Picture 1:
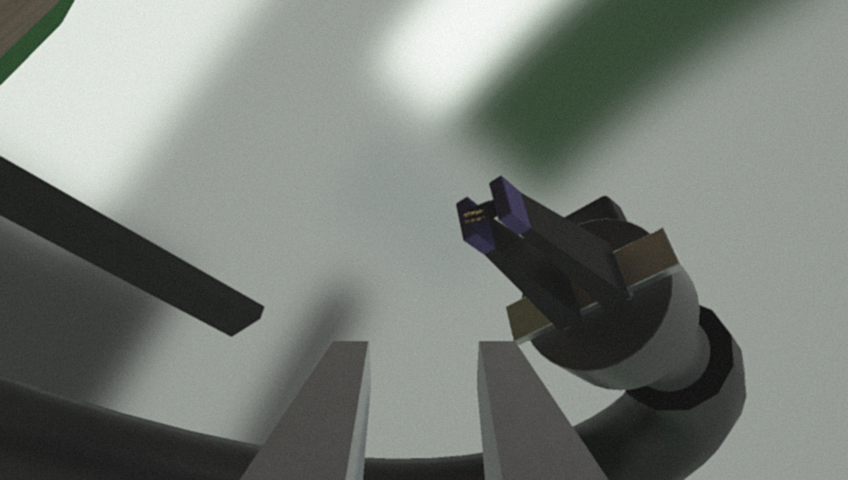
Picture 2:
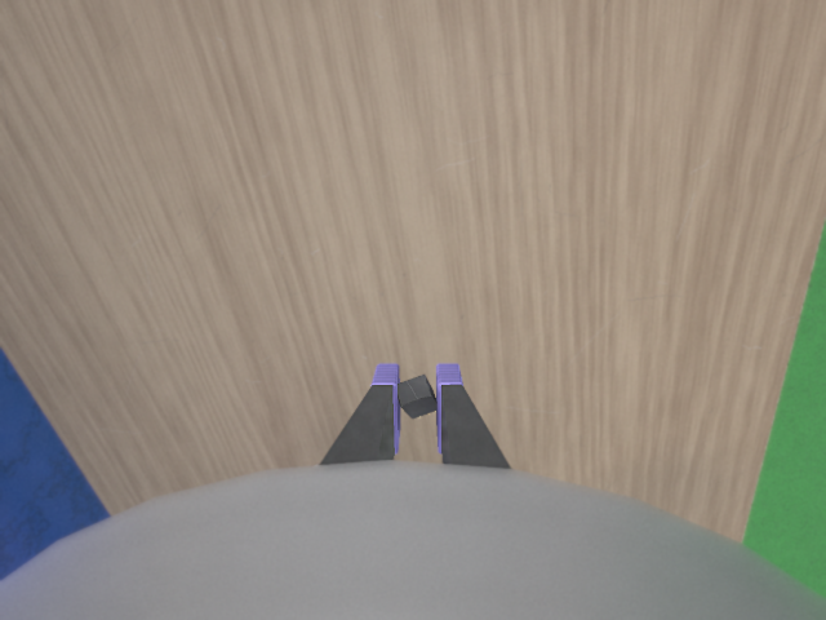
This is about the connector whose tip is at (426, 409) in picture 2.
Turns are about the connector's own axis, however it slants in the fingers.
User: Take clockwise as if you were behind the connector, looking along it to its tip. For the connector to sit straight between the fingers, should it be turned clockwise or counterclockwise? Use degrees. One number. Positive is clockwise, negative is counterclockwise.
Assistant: 17.6
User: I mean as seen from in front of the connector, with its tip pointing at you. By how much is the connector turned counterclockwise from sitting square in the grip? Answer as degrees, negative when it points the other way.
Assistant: -17.6
